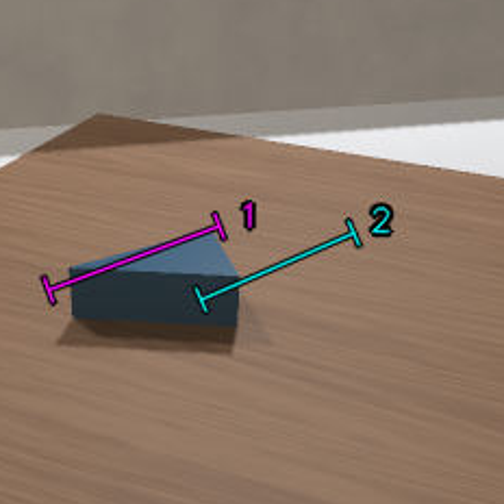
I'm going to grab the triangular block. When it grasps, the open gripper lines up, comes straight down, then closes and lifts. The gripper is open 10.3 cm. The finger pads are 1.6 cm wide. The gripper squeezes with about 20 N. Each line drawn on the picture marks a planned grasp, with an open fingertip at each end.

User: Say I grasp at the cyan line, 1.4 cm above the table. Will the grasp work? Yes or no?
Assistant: No
